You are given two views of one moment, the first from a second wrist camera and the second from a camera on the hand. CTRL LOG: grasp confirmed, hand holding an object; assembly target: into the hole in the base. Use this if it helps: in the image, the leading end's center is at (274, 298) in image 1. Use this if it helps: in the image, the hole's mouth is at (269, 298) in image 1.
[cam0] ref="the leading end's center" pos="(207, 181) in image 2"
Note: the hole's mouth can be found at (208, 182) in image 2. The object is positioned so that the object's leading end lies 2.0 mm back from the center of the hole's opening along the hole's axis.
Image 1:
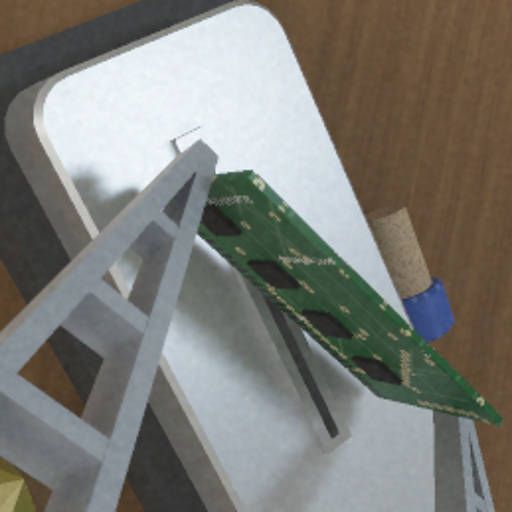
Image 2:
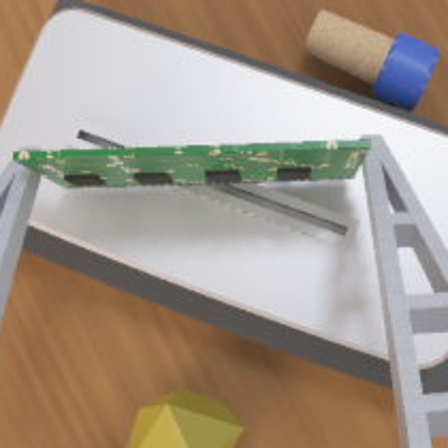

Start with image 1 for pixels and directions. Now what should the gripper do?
Twist the object 22 deg clockwise, as seen from its rear end. Then slide it straight in.
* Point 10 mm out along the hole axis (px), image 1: (296, 300)
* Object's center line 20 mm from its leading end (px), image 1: (332, 304)
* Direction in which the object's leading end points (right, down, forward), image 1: [-0.61, -0.01, 0.79]
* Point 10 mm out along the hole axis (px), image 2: (204, 175)
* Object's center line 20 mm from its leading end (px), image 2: (197, 165)
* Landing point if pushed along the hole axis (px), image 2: (208, 182)
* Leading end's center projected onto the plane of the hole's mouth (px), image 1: (268, 298)
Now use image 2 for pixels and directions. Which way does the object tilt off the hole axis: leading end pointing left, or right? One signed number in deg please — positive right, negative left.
0
